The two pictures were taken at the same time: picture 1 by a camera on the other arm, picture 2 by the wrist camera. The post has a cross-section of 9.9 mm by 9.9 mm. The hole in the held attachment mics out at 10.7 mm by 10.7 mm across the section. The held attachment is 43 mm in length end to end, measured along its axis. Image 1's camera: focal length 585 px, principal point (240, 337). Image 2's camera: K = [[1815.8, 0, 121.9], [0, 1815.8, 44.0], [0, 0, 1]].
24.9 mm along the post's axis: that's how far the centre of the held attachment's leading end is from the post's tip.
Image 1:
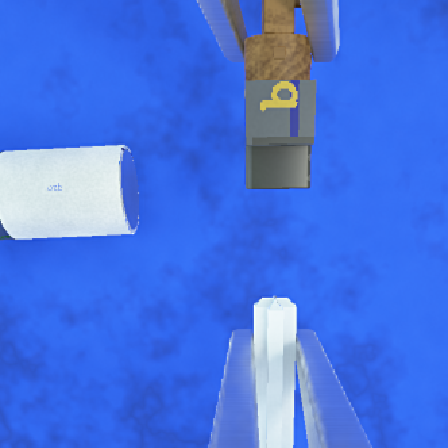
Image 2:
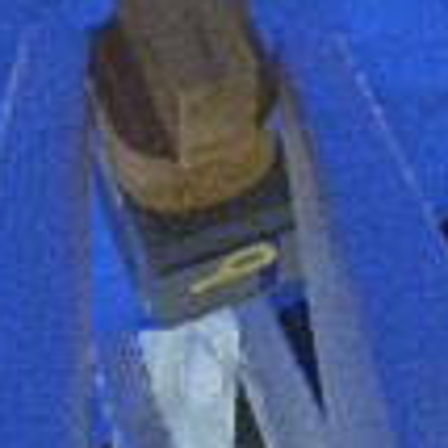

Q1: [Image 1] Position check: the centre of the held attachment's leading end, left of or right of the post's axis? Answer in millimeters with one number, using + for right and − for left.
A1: 0
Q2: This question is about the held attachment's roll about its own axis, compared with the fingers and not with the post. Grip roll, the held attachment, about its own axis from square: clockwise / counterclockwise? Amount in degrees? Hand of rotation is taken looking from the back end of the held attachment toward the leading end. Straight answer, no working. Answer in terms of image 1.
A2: 20° counterclockwise
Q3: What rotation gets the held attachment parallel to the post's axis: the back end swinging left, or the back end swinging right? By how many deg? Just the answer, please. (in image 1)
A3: 1° right
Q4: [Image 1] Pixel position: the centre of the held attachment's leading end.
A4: (276, 189)
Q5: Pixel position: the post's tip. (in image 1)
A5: (275, 297)
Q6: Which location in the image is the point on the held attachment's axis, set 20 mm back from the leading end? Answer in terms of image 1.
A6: (276, 94)
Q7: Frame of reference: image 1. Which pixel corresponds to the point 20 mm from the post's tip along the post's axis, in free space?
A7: (276, 211)
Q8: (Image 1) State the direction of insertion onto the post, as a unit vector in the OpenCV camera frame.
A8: [0.00, 0.97, 0.25]
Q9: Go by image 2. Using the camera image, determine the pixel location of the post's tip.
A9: (189, 322)
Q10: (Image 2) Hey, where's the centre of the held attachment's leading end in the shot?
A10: (188, 228)
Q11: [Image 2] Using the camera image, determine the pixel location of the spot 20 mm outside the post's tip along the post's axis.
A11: (188, 246)
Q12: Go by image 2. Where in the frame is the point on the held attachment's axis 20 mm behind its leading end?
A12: (184, 131)
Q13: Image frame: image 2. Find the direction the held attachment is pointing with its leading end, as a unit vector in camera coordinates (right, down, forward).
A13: [0.05, 0.49, 0.87]
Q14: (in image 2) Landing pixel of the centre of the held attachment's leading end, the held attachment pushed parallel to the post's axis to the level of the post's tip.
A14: (189, 324)
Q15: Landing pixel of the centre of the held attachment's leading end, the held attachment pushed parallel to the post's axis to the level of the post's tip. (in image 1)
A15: (274, 297)
